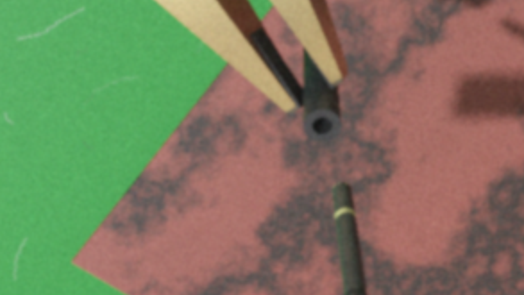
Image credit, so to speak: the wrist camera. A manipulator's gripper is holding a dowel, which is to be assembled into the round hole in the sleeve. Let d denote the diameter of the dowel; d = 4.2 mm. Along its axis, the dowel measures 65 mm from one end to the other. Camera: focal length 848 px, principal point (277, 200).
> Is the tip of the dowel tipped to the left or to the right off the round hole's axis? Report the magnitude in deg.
Left, 2 deg
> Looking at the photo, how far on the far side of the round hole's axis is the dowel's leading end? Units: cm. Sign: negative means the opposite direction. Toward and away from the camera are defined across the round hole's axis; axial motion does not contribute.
0.64
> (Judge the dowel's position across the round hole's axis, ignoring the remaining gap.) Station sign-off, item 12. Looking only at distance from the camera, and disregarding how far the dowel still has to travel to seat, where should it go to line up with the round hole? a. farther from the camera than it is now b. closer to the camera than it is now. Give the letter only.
b
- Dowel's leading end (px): (342, 189)
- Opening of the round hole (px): (322, 125)
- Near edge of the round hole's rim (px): (321, 117)
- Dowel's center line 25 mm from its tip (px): (352, 270)
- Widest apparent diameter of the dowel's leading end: 20 px
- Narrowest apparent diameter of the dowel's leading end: 16 px
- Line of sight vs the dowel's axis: 37 deg
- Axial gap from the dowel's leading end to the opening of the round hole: 1.51 cm
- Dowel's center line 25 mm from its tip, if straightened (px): (347, 270)
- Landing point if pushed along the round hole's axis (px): (339, 149)
